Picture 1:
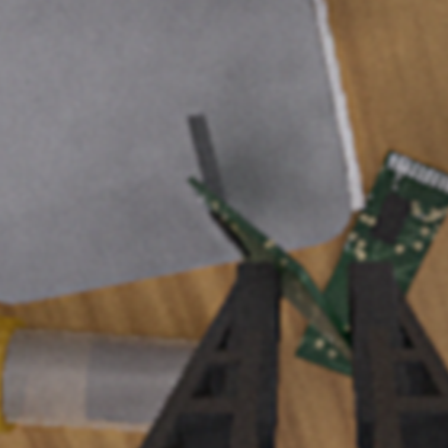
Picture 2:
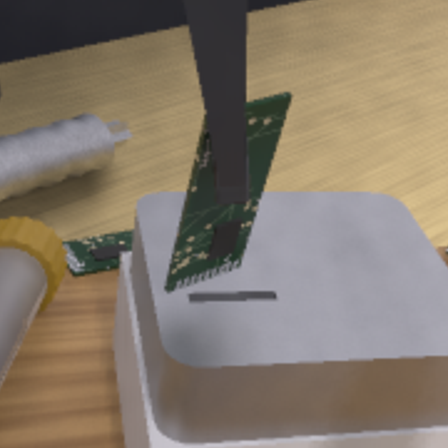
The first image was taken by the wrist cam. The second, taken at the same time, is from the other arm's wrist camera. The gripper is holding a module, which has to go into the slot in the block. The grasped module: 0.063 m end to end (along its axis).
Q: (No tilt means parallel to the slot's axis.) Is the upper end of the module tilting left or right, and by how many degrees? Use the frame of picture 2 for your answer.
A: Right, 5 degrees
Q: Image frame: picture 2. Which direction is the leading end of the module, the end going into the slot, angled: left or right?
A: left
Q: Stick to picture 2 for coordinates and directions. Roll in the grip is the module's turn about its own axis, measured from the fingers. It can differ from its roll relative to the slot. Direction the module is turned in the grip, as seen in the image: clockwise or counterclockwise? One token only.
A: counterclockwise
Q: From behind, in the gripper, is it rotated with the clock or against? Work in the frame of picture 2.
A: against
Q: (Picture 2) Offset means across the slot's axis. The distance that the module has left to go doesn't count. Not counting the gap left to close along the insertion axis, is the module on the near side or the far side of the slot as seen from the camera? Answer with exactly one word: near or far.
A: near
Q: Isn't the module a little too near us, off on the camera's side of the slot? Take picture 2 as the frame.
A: Yes
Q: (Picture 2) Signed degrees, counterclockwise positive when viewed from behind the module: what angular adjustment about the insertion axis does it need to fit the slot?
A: -20
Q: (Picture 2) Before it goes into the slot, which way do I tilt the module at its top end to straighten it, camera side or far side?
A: Far side
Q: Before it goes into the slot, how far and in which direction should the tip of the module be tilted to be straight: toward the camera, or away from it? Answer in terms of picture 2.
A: 21° toward the camera
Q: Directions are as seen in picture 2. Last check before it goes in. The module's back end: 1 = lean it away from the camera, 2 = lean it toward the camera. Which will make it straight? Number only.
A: 1
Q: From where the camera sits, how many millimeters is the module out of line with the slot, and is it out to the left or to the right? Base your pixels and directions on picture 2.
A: 8.3 mm, to the left
